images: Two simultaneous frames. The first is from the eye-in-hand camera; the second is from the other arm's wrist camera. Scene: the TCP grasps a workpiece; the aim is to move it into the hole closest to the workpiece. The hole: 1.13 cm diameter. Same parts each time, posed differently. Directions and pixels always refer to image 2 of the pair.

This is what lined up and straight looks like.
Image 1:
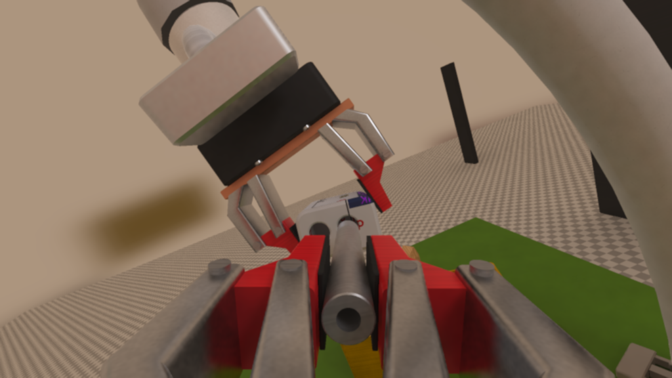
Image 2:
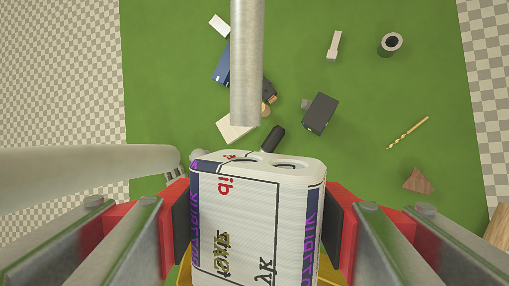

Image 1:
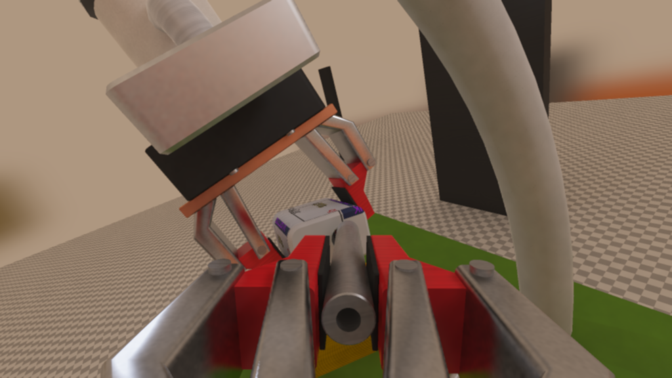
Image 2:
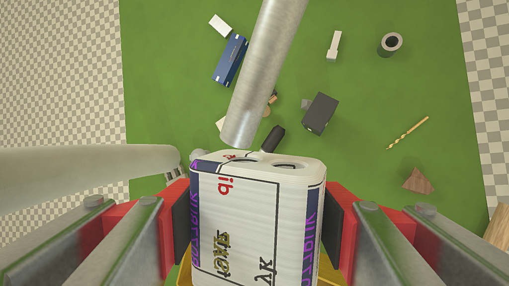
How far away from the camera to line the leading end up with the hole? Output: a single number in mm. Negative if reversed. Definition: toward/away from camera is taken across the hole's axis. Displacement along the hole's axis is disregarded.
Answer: 3.8

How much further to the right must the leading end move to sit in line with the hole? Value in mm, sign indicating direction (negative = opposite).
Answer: 3.3

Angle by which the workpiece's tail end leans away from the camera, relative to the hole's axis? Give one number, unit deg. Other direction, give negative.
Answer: -16.9

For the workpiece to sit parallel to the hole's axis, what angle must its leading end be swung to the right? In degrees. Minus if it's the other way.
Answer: 17.7
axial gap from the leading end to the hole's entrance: 7.0 mm
